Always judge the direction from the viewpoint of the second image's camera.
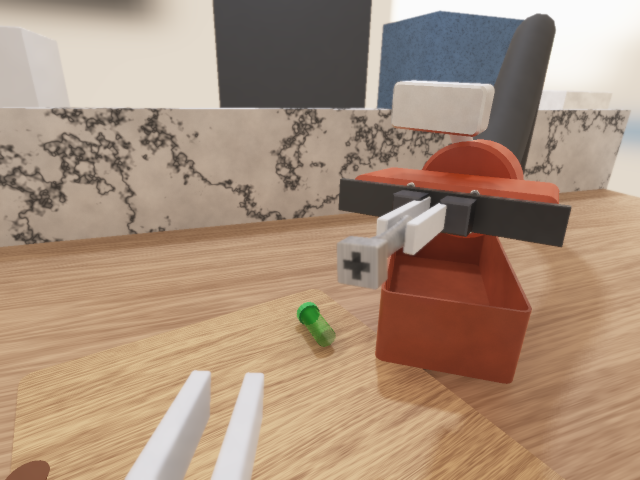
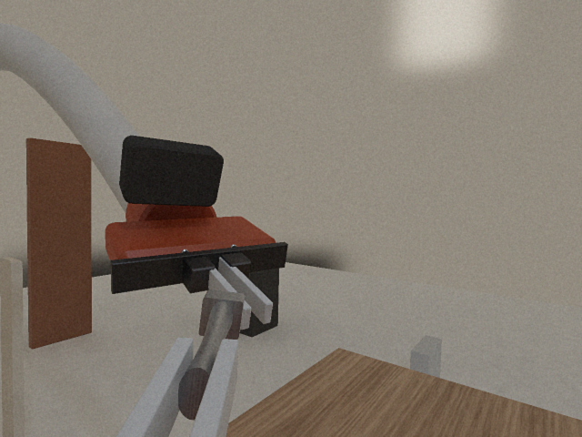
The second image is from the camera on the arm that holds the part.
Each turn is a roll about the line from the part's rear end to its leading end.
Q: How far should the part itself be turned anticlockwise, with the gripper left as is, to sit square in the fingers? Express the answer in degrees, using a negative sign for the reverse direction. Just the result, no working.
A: 5
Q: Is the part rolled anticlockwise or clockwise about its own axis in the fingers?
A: Clockwise
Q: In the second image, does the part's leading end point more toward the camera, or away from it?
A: Away
